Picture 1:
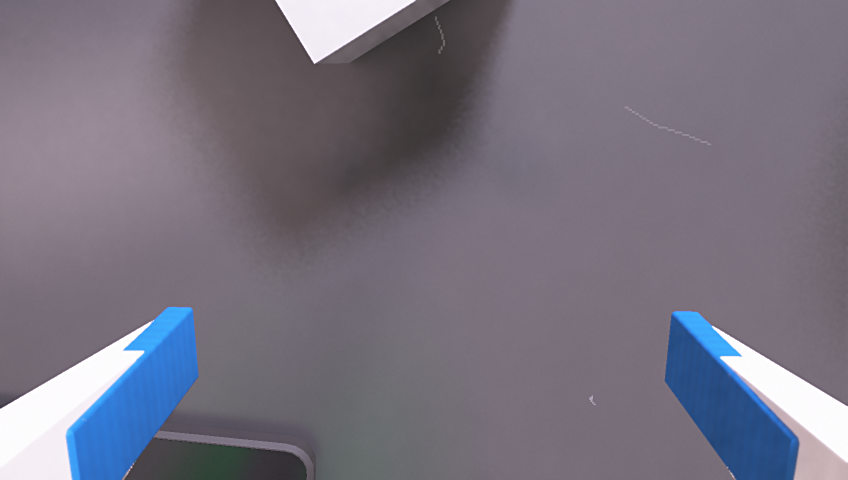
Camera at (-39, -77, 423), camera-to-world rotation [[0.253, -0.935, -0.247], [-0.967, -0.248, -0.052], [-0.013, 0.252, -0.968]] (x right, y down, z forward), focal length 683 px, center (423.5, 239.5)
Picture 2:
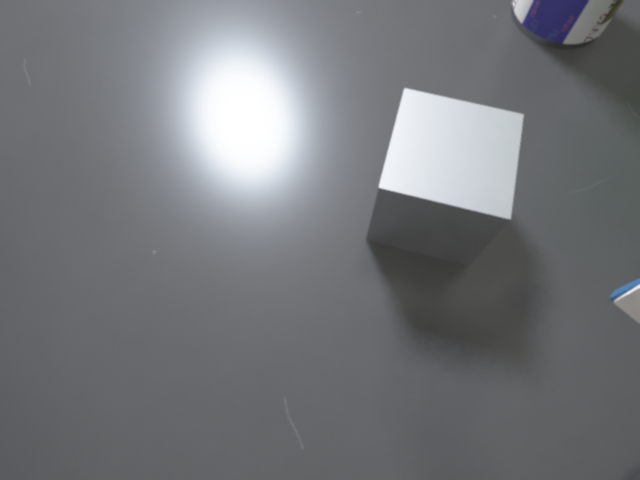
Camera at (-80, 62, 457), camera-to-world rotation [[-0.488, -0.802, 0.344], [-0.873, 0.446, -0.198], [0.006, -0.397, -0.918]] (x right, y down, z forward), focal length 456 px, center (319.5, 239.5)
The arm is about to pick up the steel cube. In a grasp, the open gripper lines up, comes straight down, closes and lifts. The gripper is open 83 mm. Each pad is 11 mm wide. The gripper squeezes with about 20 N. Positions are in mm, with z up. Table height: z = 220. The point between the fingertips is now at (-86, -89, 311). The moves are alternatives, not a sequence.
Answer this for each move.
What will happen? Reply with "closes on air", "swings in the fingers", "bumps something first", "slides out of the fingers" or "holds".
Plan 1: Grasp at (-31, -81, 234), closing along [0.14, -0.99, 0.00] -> bumps something first
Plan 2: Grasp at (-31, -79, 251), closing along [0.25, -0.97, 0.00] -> slides out of the fingers
